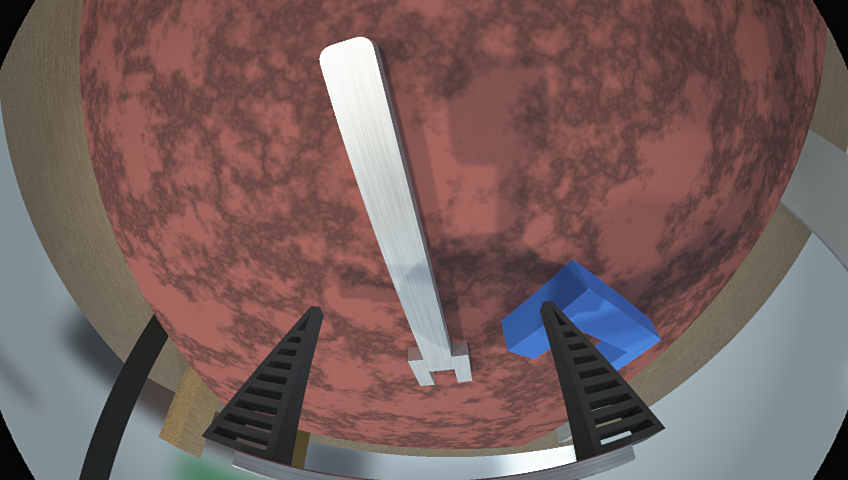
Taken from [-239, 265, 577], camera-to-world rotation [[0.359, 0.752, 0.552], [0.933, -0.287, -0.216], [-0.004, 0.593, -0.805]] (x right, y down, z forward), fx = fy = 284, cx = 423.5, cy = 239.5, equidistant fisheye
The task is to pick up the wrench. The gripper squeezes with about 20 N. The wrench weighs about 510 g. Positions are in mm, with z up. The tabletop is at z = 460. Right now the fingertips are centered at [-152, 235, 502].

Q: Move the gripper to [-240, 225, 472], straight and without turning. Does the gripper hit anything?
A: No.
